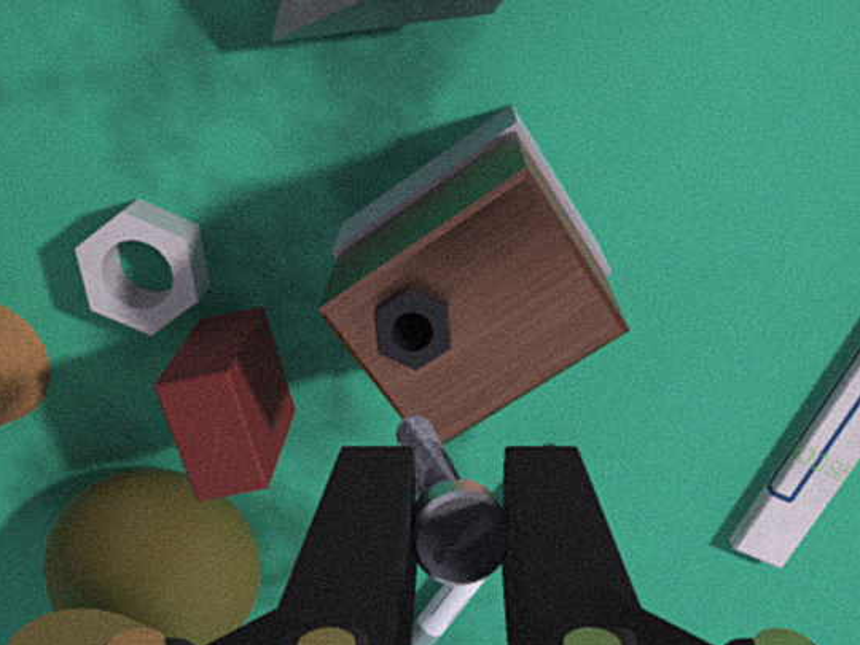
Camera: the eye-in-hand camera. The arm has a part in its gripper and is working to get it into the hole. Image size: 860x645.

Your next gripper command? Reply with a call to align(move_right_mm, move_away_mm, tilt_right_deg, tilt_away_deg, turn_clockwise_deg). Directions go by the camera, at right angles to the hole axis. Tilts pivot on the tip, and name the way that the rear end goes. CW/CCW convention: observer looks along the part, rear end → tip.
align(-2.1, -4.3, -8, 11, 0)
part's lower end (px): (414, 433)
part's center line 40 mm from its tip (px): (456, 526)
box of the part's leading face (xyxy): [395, 415, 433, 451]
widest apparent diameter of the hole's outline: 42 px
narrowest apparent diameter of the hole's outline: 39 px
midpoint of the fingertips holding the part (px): (459, 511)
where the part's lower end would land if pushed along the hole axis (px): (421, 355)
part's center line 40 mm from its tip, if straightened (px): (401, 578)
